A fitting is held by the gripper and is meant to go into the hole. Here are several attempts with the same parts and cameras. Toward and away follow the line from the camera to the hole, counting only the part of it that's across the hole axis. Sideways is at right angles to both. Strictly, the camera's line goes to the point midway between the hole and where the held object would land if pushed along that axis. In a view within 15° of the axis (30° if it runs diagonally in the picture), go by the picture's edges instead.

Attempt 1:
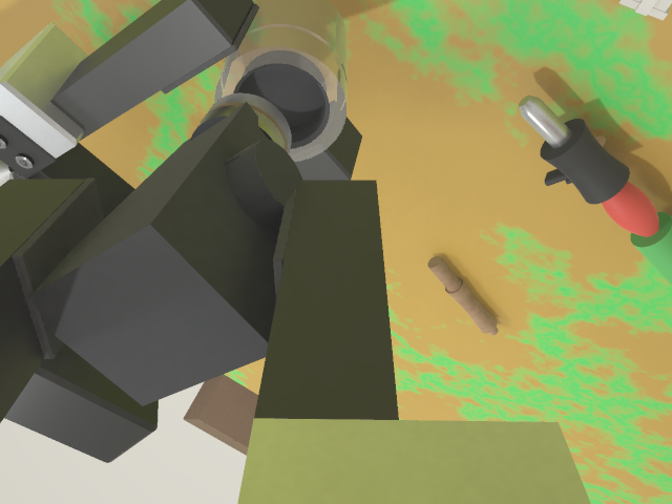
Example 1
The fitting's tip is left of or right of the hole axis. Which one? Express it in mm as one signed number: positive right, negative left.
-5.6

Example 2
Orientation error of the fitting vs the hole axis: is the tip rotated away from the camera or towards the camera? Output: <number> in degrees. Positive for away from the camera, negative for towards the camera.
+4.8

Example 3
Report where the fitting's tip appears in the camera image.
(249, 133)

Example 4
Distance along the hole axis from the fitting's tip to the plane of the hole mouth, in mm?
13.5 mm

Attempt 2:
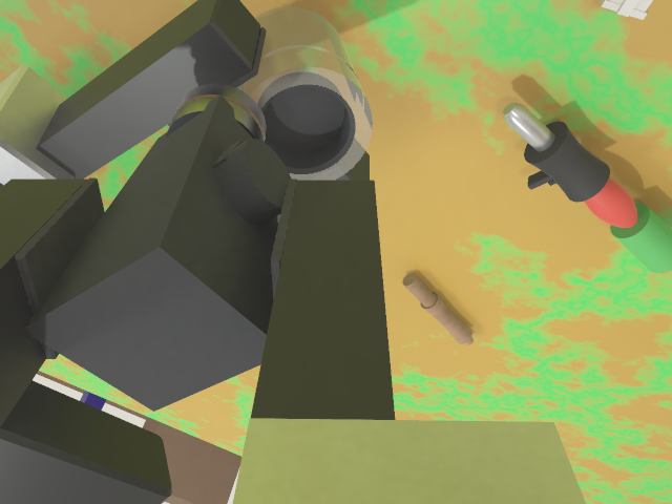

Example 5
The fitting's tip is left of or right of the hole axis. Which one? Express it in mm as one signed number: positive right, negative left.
-16.5

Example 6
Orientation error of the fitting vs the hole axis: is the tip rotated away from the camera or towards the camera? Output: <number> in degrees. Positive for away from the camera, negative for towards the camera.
-0.6

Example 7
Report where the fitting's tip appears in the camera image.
(222, 122)

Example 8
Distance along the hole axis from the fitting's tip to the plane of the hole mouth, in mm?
2.6 mm

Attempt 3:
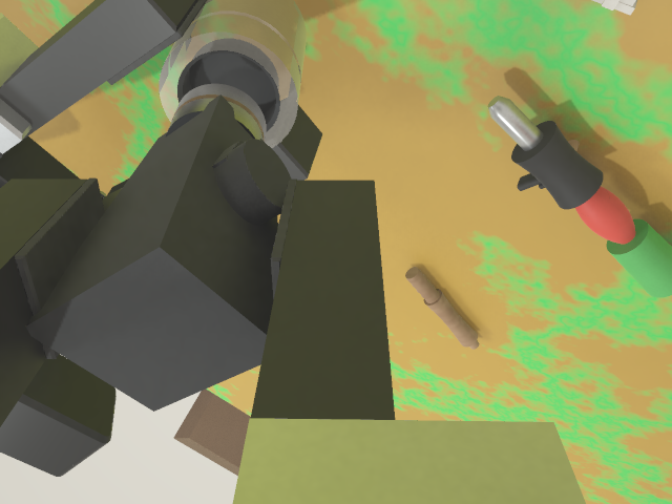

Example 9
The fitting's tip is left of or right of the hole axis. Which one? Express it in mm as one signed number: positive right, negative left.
0.0

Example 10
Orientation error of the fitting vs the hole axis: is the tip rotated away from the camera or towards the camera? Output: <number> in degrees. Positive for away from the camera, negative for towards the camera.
0.0

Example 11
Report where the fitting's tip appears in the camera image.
(222, 122)

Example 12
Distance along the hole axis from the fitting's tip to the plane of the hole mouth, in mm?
9.2 mm

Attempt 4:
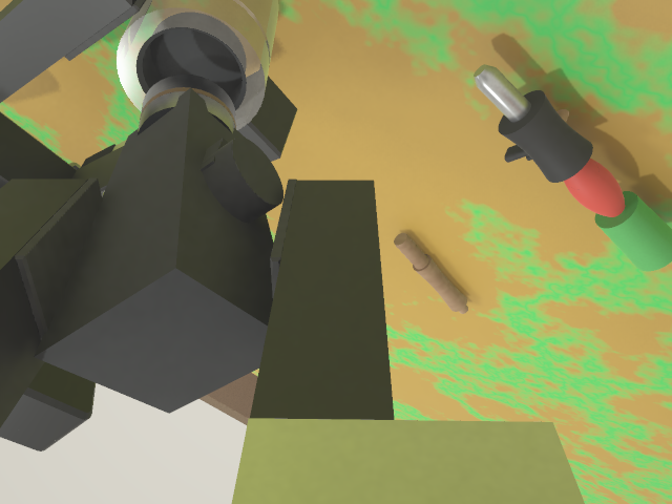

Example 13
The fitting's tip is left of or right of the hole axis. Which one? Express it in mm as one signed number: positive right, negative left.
+1.6

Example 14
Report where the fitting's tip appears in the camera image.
(189, 112)

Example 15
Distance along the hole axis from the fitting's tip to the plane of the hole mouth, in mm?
6.3 mm

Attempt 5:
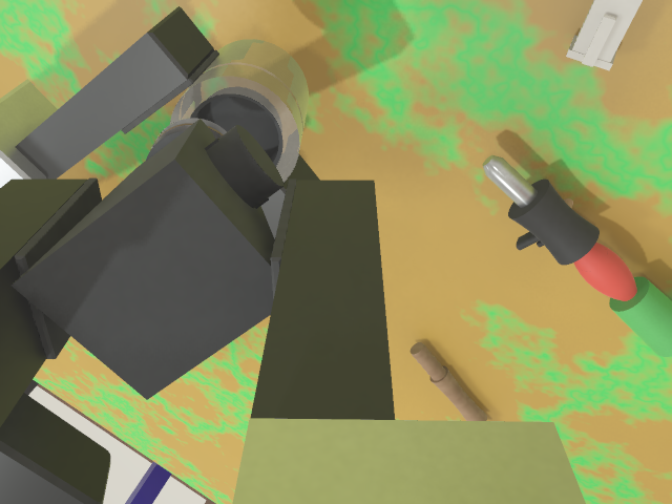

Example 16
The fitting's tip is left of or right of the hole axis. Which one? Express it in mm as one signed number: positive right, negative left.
-5.4

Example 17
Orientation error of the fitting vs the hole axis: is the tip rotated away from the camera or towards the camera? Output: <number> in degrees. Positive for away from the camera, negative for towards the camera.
+9.7

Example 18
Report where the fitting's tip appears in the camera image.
(196, 159)

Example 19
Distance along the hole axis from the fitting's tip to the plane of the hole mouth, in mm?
10.8 mm

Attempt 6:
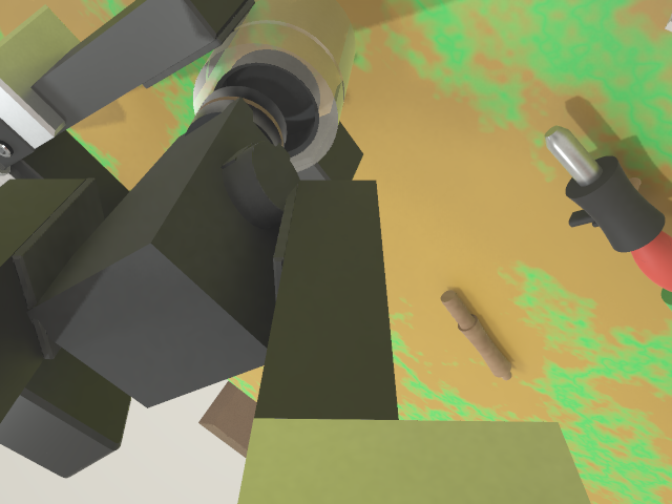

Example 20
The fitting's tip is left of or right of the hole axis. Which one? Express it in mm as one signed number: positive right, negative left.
-3.0

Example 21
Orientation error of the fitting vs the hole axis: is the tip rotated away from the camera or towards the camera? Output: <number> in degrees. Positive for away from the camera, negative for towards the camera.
+1.2

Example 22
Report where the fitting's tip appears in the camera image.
(243, 125)

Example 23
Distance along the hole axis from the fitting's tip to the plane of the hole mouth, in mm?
0.8 mm
